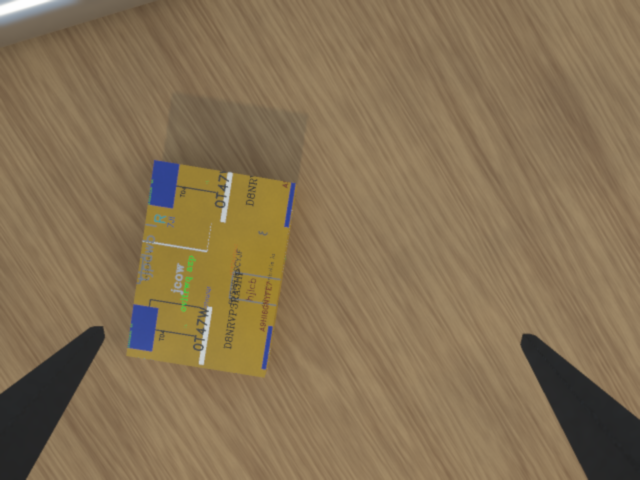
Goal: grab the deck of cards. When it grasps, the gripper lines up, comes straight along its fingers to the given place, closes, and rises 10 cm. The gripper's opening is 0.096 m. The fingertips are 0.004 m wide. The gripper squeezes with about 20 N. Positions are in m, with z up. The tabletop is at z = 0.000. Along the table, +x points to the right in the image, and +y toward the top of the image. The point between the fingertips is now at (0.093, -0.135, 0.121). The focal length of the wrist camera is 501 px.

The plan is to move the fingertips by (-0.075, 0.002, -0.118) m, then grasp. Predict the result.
A finger hits the deck of cards on the way in.
